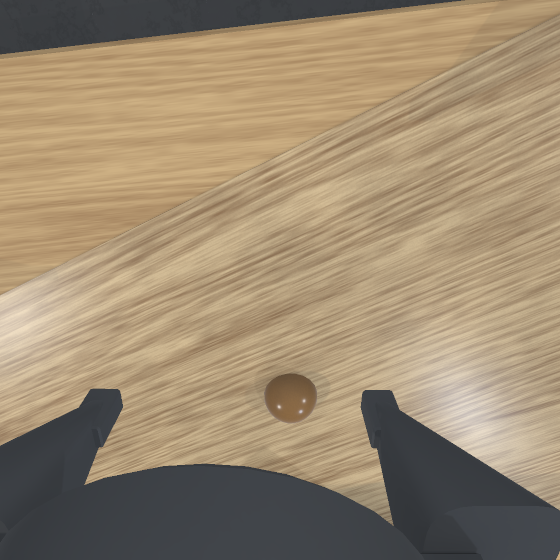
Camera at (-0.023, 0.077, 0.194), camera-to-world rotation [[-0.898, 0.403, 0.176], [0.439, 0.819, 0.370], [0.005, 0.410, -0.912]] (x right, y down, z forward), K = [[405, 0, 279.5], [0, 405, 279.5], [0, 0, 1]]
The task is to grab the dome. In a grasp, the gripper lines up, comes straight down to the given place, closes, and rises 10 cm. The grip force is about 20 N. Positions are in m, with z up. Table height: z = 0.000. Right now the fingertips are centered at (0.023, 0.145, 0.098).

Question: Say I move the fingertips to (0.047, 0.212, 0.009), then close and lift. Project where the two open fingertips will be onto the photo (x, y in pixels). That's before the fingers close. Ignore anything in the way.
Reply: (209, 390) and (334, 391)

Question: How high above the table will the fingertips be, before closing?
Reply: 0.009 m

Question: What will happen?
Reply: It slips out as the fingers close.

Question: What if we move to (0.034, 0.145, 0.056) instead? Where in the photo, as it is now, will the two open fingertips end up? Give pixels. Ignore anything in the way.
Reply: (136, 336) and (315, 337)
